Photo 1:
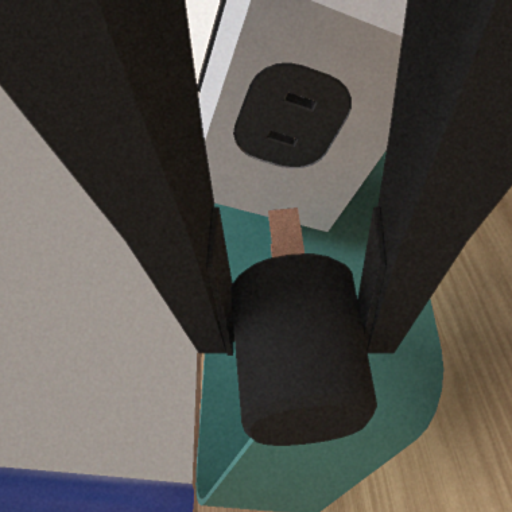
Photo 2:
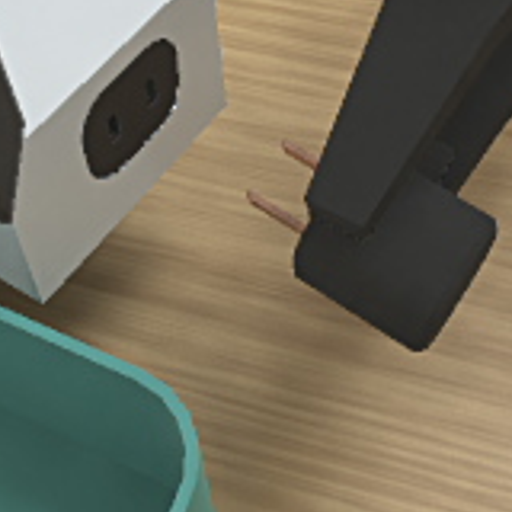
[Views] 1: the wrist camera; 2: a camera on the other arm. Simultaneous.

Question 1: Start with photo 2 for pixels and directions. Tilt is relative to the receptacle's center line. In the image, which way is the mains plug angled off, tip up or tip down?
Tip up
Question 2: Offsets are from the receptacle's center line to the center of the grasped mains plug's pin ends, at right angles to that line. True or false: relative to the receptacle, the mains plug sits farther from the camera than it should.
False
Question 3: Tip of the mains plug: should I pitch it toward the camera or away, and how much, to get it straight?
Away, 7°
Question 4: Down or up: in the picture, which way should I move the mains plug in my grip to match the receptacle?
down
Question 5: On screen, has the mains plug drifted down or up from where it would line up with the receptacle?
Up
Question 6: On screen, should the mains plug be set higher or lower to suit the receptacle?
lower
